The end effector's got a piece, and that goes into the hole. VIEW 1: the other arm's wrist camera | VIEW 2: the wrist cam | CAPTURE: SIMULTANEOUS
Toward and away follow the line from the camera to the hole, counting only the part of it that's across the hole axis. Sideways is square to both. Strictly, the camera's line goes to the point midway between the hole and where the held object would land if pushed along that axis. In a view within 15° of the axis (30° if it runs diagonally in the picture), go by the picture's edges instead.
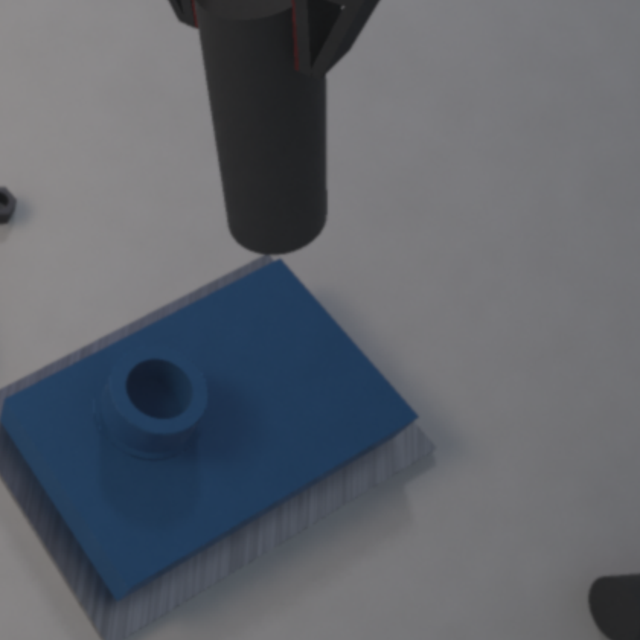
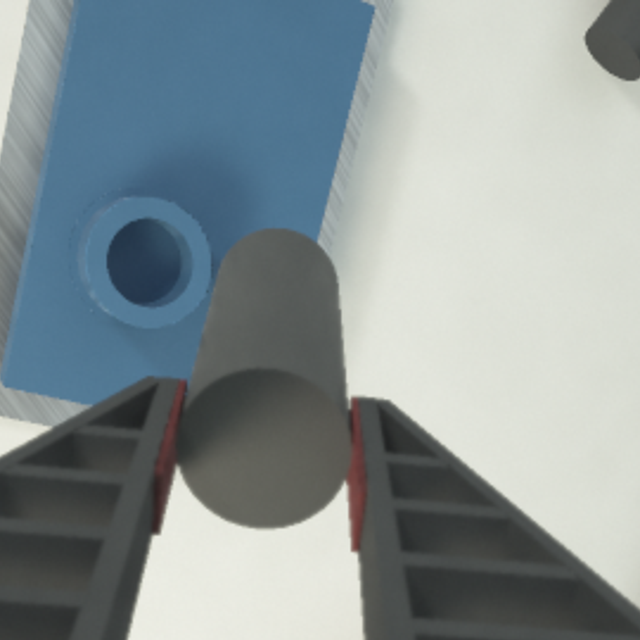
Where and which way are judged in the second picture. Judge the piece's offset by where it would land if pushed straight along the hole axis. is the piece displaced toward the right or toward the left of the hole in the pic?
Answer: toward the right
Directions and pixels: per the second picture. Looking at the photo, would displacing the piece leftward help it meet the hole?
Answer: Yes
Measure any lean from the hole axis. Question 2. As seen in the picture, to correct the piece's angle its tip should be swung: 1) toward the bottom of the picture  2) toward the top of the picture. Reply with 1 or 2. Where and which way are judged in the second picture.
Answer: 1
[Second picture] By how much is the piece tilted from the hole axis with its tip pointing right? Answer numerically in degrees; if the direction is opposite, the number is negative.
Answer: 18
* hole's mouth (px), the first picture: (159, 388)
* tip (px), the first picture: (276, 216)
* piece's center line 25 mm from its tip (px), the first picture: (270, 136)
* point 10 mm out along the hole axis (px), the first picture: (167, 373)
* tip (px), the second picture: (277, 290)
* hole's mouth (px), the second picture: (150, 263)
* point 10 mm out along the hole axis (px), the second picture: (158, 265)
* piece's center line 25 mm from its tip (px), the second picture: (273, 341)
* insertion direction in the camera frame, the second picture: [-0.35, -0.28, 0.90]
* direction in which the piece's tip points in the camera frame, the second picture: [-0.04, -0.50, 0.87]
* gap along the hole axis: 91 mm
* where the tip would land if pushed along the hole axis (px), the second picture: (168, 265)
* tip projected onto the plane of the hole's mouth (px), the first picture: (169, 399)
